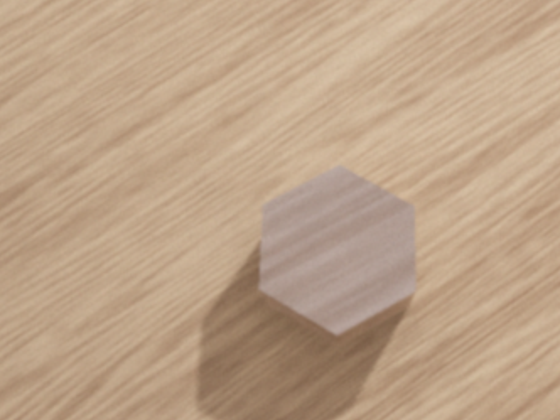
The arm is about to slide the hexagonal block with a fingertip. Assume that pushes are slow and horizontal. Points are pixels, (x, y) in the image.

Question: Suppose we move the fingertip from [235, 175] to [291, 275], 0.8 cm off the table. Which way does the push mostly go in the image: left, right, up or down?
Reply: down

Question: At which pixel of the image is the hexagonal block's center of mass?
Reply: [338, 256]

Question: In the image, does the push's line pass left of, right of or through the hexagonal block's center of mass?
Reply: Left of it

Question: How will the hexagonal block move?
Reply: It slides, and turns counterclockwise by about 35° (seen from above).
